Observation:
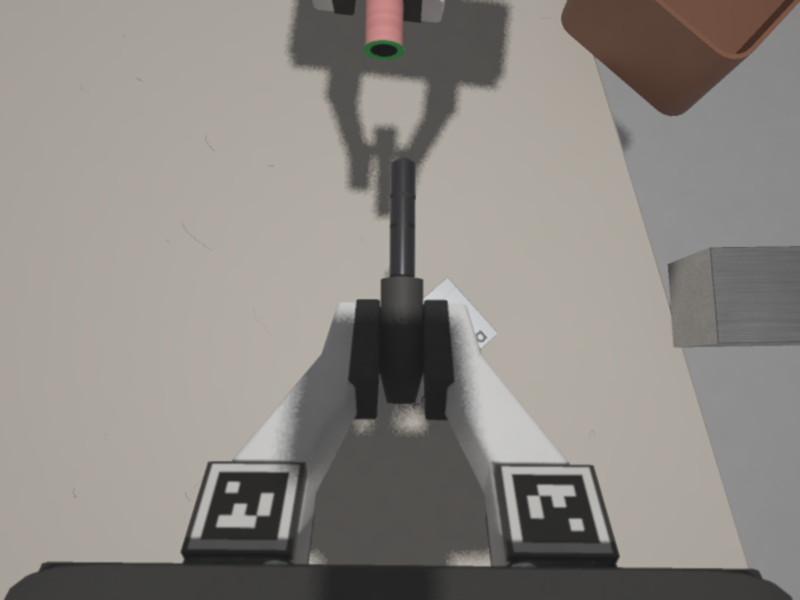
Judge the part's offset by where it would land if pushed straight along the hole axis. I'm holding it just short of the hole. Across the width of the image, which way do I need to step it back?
To the left.
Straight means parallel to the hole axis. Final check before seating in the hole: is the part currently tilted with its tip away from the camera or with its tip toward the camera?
It is tilted with its tip 3.7° away from the camera.
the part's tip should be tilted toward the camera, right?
yes
